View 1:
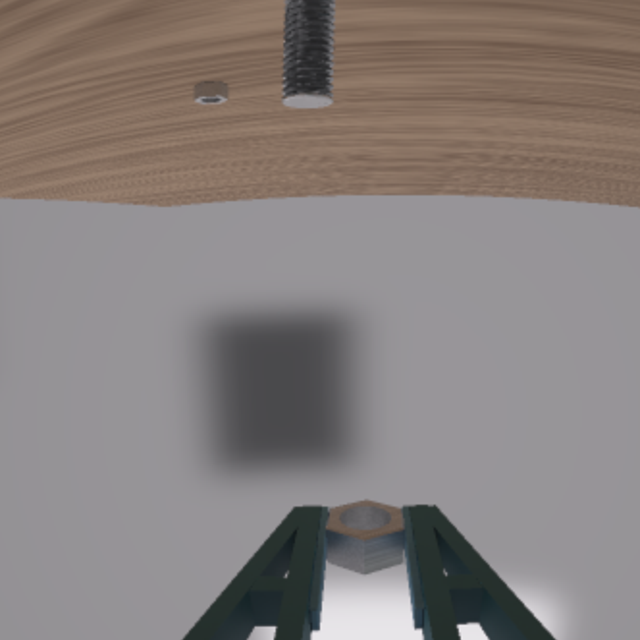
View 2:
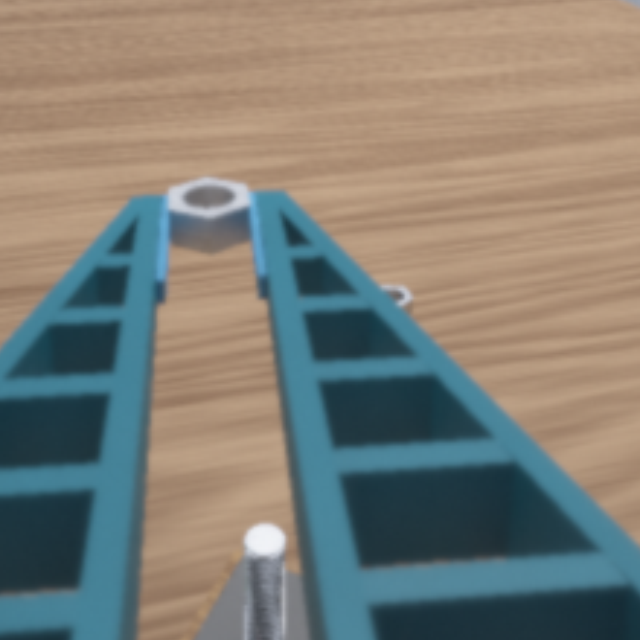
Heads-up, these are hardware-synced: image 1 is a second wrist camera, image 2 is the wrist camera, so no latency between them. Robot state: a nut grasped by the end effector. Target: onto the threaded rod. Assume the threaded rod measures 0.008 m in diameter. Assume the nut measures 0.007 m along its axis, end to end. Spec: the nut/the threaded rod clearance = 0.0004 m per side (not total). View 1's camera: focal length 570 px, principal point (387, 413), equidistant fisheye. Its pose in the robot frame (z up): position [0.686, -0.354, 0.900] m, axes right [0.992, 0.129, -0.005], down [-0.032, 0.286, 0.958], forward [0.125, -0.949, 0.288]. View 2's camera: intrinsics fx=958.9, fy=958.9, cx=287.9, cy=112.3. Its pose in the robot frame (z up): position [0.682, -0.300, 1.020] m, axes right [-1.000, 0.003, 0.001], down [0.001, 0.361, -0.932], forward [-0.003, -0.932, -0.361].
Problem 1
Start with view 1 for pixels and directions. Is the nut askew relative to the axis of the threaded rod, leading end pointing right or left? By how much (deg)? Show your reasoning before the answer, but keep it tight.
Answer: Leading end at (365, 517)
10 mm back along its center line: (366, 567)
If it were straight, that would be at (366, 567)
The difference has a component of 0.0 px left
At about 5.66 px/mm, that's 0.0 / 5.66 = 0.0 mm
Its tail end leans asin(0.0 / 10) = 0° that way
=> 0°
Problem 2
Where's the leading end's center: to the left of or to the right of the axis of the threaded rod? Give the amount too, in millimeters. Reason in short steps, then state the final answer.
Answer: Leading end at (365, 517), threaded rod at (307, 102)
Gap along the axis ≈ 66.5 mm
Pushed straight on, it lands at (364, 101)
Its miss has a component of 57.2 px right
Scale that way ≈ 6.71 px/mm
Offset = 57.2 / 6.71 = 8.5 mm
=> Right, 8.5 mm
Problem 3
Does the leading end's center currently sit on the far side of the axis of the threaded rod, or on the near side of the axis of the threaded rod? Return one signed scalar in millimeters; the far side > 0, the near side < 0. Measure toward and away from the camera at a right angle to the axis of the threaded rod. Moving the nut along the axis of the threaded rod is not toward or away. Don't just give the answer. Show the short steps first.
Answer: View 1: leading end at (365, 517), threaded rod at (307, 102)
View 2: leading end at (210, 233), threaded rod at (264, 539)
Let g be the gap along the axis, d the offset away from view 1's camera, and s the offset to the right in view 1
s ≈ 8.5 mm
In view 1 it looks 64.1 mm out along the axis: 0.97 g + 0.25 d - 0.01 s = 64.1
In view 2 it looks 46.3 mm out along the axis: 0.71 g + 0.71 d - 0.01 s = 46.3
Solving: g = 66.5 mm, d = -1.1 mm
=> -1.1
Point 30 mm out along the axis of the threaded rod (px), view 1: (307, 297)
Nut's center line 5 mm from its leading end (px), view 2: (209, 206)
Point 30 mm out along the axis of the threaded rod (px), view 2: (263, 410)
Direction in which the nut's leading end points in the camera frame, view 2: [0.00, 0.93, 0.36]
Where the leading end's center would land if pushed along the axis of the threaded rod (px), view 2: (220, 544)
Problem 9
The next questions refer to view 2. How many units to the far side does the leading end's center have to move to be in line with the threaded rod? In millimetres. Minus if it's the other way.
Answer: +0.6
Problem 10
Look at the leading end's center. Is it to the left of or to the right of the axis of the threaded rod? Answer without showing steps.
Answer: Left
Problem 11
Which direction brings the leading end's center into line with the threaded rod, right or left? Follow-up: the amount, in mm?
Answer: Right, 8.5 mm
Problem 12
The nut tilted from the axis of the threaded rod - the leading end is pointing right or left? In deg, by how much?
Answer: 0°
